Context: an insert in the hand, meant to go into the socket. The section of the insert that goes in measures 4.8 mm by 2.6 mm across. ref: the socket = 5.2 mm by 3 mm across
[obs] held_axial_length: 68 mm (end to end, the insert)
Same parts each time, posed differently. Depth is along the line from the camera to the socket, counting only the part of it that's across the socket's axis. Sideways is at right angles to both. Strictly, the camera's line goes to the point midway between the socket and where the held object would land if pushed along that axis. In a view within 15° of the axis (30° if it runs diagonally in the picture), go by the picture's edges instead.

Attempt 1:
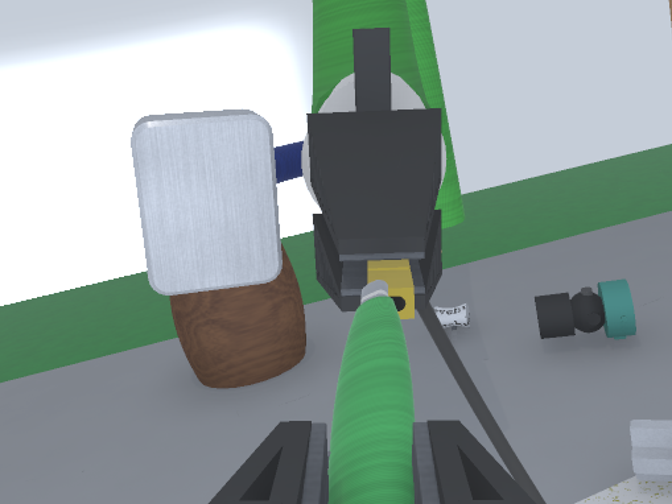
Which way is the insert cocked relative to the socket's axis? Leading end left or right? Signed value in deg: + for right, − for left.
+1.6

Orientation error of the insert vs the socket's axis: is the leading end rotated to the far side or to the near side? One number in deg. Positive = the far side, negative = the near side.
-3.9

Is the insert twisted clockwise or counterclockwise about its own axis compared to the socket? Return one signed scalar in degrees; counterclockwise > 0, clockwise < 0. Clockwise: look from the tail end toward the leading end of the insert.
+25.0

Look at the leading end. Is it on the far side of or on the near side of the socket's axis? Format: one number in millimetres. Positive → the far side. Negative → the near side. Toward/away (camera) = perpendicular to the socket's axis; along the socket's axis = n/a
-5

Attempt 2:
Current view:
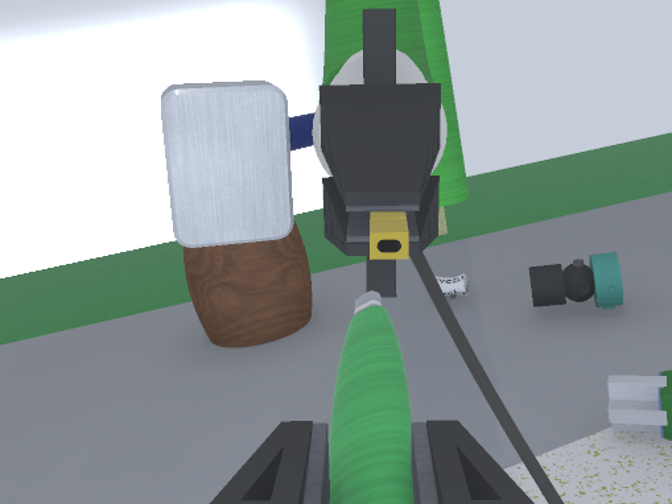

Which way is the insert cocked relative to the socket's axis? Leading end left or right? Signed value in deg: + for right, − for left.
-0.9

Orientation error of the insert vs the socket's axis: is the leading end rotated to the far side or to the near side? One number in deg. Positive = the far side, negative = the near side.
+0.1

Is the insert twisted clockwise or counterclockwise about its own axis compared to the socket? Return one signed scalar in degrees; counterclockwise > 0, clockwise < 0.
+29.3

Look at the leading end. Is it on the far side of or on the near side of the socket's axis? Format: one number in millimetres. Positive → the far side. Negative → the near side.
0

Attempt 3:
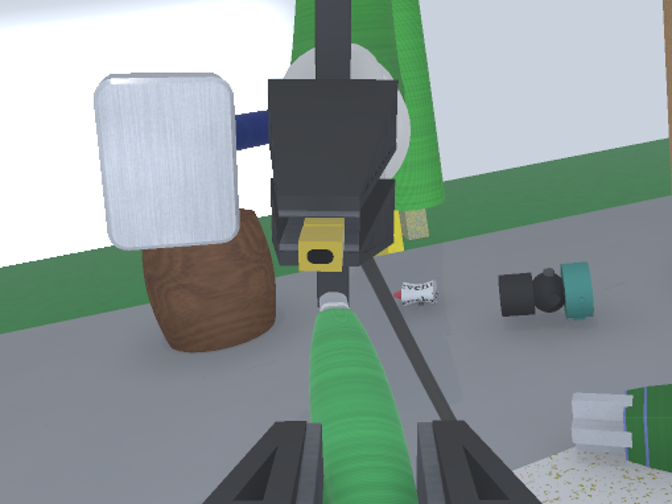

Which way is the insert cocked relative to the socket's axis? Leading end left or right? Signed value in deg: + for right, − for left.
-6.6

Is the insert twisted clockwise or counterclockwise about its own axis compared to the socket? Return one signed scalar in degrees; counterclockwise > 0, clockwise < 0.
+1.6

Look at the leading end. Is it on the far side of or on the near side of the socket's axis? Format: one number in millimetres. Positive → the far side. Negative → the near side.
+3

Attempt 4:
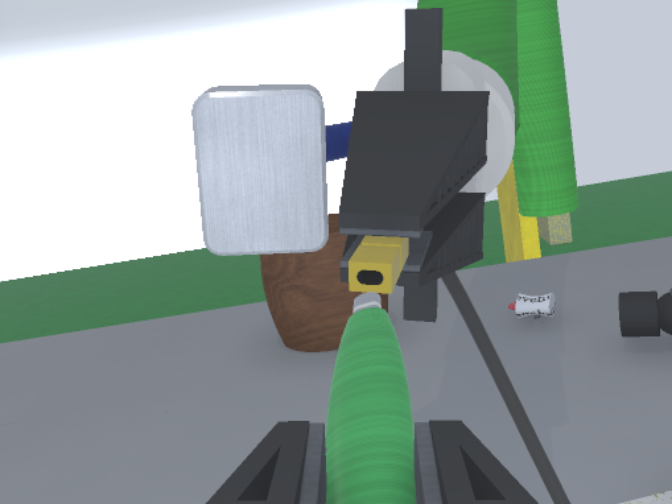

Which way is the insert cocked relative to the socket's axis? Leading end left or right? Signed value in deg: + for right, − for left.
-10.4

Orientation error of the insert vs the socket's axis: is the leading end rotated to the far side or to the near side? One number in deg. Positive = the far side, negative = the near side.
+5.3

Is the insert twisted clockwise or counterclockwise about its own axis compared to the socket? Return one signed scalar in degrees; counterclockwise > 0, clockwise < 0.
+16.2

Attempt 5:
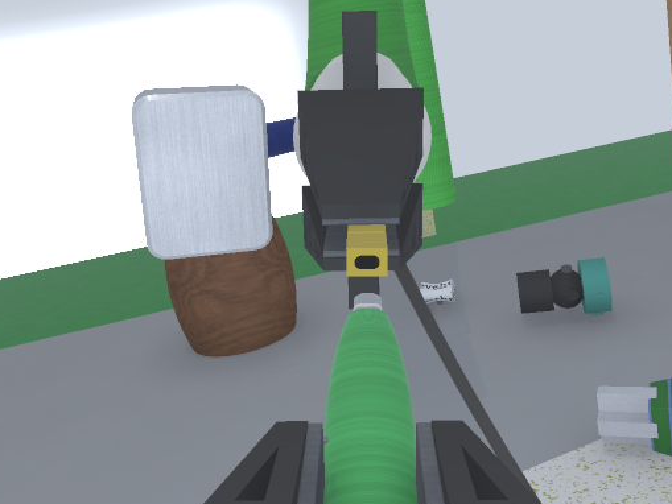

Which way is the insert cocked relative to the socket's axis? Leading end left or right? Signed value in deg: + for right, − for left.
0.0

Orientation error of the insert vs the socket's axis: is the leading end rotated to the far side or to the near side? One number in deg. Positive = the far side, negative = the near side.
0.0

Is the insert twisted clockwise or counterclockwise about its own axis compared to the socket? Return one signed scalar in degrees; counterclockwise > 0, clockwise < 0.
0.0

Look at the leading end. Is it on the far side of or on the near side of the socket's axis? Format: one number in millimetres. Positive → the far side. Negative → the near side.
0

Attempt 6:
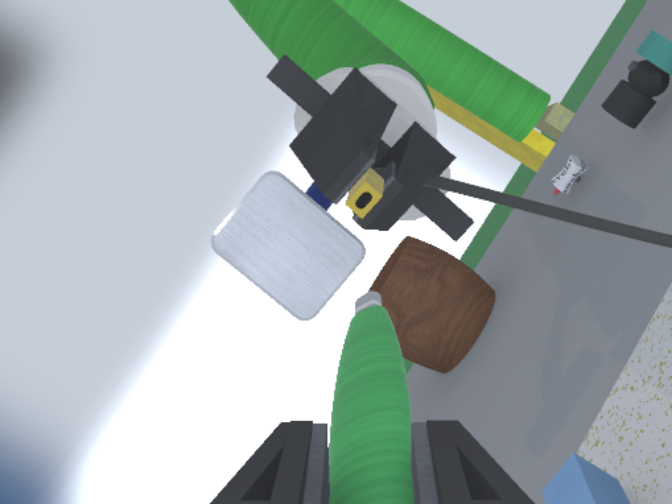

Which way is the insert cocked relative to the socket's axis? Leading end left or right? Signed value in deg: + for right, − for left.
-2.7

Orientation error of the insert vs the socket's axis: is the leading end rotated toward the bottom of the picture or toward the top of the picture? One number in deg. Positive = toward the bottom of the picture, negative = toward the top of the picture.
-1.6

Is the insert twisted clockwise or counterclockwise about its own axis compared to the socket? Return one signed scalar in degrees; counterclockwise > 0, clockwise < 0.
-19.2

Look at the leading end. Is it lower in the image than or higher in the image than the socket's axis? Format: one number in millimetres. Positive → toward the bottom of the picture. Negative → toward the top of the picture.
+3

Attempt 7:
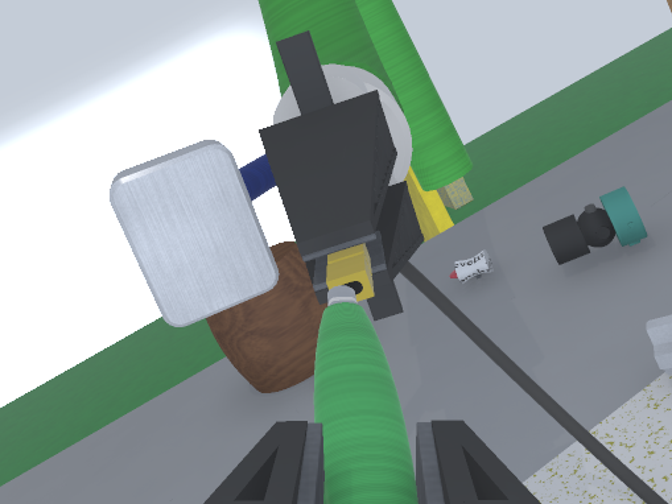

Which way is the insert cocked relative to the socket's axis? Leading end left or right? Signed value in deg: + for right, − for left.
-3.3

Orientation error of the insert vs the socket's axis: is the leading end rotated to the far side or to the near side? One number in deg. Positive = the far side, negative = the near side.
-1.1

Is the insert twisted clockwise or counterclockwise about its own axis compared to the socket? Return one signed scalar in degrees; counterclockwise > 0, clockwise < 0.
-17.2

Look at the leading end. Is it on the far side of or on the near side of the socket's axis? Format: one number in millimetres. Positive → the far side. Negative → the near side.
-7

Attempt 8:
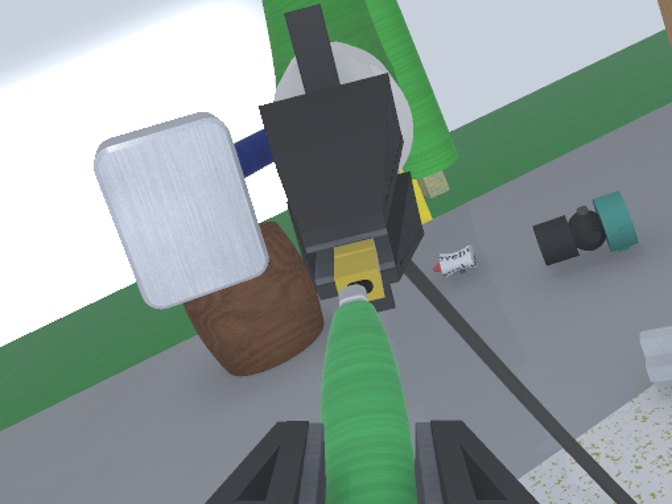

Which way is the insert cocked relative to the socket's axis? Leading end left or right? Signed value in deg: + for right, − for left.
-0.3

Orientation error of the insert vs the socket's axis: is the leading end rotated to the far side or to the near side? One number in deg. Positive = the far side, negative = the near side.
+0.4

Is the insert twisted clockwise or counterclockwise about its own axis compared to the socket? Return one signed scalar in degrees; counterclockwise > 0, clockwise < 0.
+0.3

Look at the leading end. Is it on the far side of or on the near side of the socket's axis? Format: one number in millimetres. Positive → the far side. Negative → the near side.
-3
